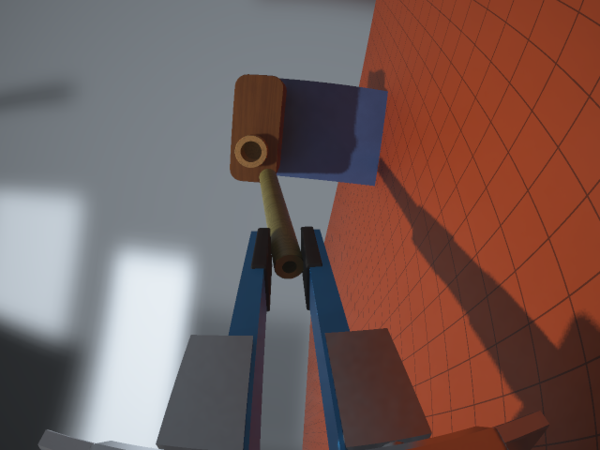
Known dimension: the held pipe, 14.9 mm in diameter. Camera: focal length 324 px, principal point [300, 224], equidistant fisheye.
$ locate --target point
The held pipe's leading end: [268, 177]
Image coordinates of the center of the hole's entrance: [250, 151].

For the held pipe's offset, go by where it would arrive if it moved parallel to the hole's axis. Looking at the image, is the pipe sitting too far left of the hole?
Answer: No

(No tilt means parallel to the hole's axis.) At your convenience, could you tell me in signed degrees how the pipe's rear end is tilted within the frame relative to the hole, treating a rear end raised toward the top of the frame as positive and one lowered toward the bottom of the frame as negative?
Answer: -7°

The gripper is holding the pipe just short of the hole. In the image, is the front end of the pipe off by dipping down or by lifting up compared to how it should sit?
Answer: up

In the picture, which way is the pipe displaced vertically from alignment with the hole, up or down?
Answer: Down

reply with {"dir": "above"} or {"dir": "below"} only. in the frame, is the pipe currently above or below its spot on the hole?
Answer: {"dir": "below"}

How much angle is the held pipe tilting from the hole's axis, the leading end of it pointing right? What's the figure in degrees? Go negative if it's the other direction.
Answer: -10

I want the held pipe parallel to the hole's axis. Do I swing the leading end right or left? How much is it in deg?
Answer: right, 10°

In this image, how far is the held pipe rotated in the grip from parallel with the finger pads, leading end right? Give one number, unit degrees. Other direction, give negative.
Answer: -6

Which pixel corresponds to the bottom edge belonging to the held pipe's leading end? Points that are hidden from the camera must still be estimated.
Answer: [268, 185]

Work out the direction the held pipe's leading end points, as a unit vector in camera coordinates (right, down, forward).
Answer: [-0.16, -0.46, 0.87]

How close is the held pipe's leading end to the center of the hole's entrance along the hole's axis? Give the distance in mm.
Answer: Hard to tell when looking along the axis: about 4 to 33 mm. A side view would settle it.

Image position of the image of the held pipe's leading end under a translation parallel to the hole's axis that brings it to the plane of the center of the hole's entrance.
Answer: [270, 173]
